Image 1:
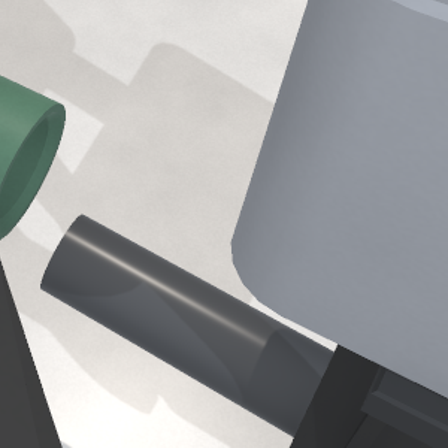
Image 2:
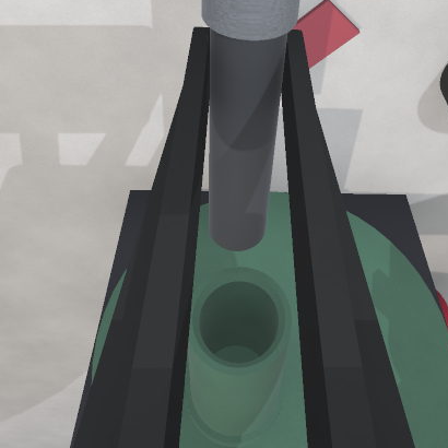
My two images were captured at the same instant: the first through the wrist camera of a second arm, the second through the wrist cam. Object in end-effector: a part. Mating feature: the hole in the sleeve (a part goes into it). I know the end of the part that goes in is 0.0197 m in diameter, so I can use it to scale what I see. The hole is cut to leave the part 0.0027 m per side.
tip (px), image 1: (62, 252)
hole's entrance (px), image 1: (28, 173)
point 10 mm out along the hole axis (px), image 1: (70, 194)
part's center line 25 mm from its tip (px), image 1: (163, 309)
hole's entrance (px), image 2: (239, 316)
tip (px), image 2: (237, 225)
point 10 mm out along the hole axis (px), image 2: (240, 300)
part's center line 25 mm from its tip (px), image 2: (240, 175)
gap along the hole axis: 9.7 mm
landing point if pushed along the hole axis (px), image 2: (236, 241)
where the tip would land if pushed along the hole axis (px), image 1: (24, 232)

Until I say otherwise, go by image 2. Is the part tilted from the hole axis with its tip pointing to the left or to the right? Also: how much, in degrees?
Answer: 1 deg left

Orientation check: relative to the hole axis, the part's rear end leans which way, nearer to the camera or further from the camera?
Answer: further

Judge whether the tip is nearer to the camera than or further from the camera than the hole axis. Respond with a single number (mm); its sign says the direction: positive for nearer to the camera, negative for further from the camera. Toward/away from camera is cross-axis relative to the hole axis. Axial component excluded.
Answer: -25.8

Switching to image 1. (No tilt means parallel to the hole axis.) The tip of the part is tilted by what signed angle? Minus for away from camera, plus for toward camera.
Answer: +2°

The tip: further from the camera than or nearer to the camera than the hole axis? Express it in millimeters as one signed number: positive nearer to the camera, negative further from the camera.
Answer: -23.0

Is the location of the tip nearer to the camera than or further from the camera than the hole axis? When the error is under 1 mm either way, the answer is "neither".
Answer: further
